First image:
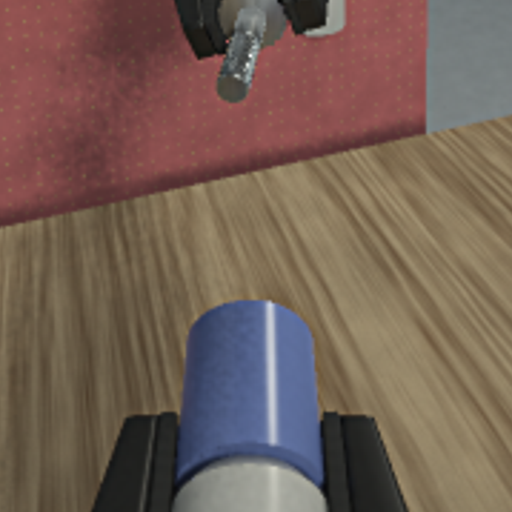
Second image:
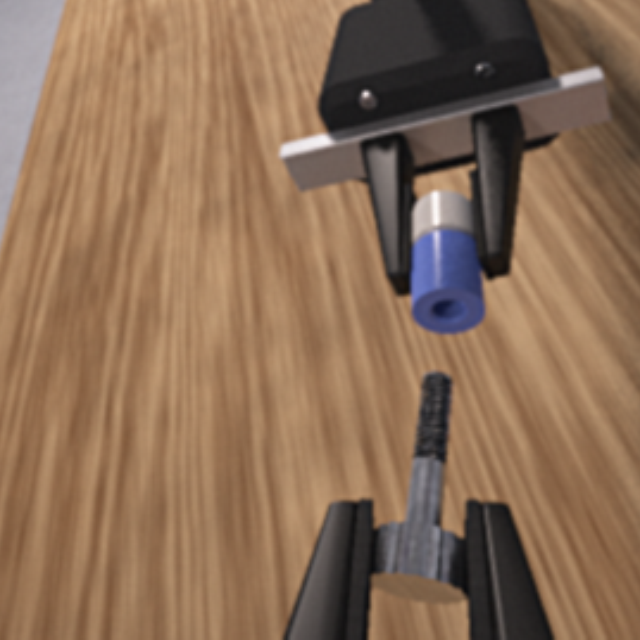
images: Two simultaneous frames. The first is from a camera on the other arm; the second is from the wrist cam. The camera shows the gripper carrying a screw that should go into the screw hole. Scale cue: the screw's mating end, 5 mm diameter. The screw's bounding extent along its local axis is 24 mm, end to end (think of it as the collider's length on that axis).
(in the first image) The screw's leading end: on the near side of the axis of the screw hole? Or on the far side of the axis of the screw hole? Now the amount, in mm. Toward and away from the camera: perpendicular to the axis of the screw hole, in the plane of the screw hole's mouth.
Near side, 18.1 mm

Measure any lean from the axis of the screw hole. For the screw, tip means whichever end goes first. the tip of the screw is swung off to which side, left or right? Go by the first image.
left

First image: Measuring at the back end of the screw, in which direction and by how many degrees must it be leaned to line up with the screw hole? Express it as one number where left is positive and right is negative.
+9°

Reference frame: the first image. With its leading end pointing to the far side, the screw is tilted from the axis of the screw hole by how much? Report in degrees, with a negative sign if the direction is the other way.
-2

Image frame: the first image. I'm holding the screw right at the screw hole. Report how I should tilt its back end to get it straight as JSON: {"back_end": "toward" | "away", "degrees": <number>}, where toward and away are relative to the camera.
{"back_end": "toward", "degrees": 2}

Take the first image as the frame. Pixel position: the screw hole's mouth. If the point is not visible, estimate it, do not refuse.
(249,345)

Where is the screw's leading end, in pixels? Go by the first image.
(231,89)

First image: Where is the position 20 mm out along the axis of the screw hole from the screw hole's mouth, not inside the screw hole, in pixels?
(249,209)

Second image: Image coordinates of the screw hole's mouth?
(448,311)

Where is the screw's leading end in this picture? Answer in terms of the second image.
(438,378)

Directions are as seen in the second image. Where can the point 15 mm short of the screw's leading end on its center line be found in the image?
(426,495)

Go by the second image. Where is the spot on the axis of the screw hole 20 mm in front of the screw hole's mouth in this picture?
(453,414)

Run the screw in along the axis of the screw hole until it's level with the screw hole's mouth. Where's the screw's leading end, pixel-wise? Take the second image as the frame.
(435,251)

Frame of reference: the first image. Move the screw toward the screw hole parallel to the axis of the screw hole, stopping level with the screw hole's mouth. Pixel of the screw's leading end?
(226,230)
